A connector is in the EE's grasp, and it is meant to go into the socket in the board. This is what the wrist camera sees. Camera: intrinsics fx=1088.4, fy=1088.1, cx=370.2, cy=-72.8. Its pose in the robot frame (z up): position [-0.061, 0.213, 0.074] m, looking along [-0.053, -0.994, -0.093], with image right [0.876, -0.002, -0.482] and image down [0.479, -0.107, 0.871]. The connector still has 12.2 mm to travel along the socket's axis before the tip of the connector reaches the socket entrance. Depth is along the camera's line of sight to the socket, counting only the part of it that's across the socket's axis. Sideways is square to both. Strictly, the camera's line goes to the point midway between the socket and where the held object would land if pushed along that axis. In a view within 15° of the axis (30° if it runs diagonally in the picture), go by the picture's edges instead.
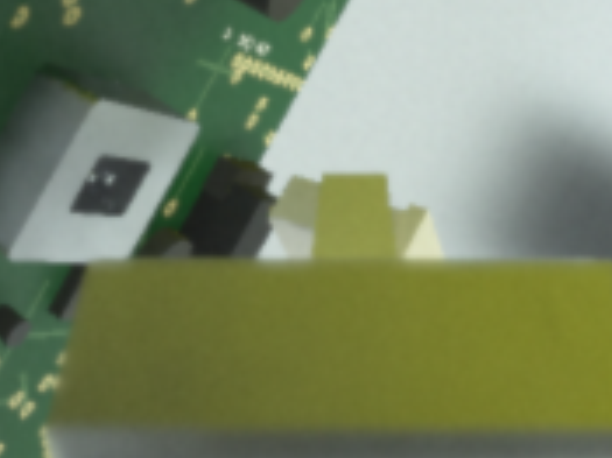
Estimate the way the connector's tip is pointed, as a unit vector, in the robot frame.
[-0.86, -0.45, 0.23]

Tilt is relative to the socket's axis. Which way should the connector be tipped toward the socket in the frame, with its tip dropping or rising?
rising

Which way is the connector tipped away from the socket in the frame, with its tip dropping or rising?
dropping

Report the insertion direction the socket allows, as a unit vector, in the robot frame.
[-0.92, -0.39, 0.00]

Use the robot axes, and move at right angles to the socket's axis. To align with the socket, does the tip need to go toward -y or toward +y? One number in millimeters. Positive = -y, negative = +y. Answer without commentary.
-13.1

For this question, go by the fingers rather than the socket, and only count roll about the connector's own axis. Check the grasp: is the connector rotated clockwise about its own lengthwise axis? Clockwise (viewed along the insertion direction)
No

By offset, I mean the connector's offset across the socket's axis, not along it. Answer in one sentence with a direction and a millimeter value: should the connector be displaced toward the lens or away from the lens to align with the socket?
It should be displaced 13.0 mm toward the lens.

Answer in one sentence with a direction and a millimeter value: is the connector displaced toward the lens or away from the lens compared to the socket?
It is displaced 13.0 mm away from the lens.

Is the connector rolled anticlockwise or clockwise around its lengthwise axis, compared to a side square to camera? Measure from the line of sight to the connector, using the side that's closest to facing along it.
Clockwise

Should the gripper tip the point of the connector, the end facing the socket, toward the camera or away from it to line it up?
Toward the camera

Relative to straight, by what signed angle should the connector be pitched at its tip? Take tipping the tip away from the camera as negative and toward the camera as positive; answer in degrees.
+7.9°

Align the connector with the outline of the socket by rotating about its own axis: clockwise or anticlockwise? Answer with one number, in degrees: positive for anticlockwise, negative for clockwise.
30.3

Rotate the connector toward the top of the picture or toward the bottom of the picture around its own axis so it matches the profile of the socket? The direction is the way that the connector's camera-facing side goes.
Down

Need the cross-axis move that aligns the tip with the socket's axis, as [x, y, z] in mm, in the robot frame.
[-5.5, 13.1, 4.3]

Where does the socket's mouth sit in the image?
(112, 186)

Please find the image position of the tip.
(290, 218)

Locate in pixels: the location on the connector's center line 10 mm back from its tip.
(373, 247)

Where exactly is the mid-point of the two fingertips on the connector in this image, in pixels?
(354, 238)

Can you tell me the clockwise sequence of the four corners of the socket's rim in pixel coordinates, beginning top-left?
(100, 153), (154, 162), (123, 217), (66, 212)

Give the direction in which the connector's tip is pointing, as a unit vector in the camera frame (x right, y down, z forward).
[-0.86, -0.16, 0.48]

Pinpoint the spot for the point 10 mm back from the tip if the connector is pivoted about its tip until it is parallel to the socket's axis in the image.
(367, 269)

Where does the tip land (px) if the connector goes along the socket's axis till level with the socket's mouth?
(204, 160)
